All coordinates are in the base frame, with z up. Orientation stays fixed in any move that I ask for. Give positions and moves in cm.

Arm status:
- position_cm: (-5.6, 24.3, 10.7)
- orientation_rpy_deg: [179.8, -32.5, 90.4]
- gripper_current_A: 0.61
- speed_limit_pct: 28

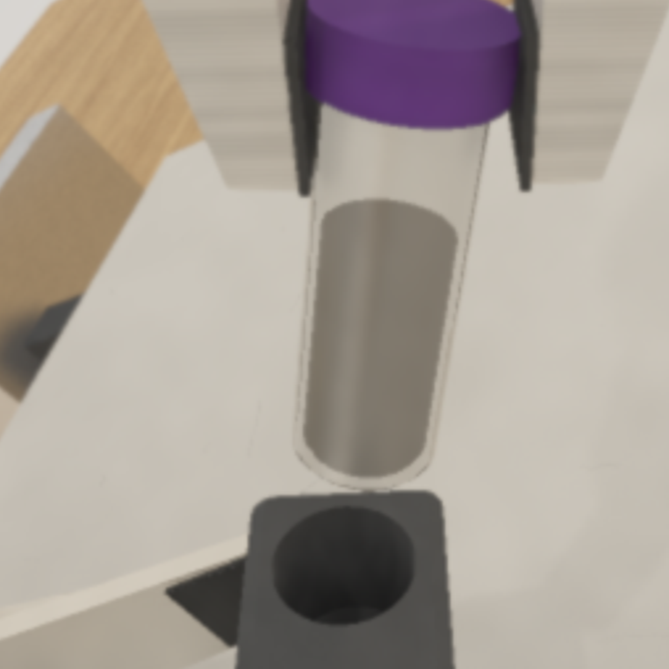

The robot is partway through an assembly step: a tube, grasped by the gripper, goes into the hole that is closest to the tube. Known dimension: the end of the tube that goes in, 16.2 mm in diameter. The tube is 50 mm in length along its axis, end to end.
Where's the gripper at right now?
(-5.6, 24.3, 10.7)

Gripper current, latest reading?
0.61 A

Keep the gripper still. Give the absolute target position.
(-5.6, 24.3, 10.7)
